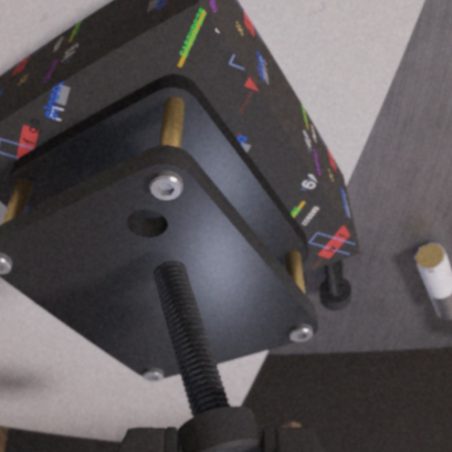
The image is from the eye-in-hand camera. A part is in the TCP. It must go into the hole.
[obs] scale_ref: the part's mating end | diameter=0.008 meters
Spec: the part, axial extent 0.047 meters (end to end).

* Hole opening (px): [147, 223]
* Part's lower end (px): [169, 270]
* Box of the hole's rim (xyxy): [126, 209, 167, 237]
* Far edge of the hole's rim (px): [146, 237]
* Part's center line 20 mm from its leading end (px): [190, 342]
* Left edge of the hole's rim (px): [126, 221]
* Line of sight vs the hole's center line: 48 degrees
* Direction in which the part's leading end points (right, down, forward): [-0.27, -0.70, 0.66]
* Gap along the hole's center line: 4.8 mm
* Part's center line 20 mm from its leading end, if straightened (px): [164, 345]
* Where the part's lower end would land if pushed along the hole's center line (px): [170, 255]

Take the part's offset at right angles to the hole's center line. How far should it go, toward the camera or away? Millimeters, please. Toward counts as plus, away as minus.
+10.2 mm

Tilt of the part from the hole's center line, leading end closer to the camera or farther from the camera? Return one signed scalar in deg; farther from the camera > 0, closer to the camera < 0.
+3
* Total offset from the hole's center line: 11.9 mm
